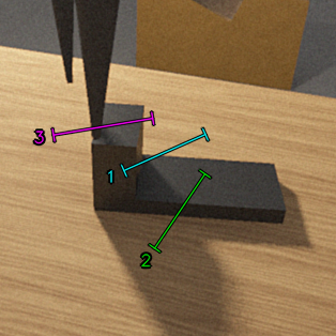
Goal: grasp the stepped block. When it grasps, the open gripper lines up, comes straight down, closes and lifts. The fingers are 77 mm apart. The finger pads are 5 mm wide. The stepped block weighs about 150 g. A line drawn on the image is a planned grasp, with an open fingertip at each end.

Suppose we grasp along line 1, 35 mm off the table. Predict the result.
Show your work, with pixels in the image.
Open fingertips: [123, 170] and [205, 134]
Way in: a finger hits the stepped block at [121, 143].
Answer: A finger hits the stepped block on the way in.
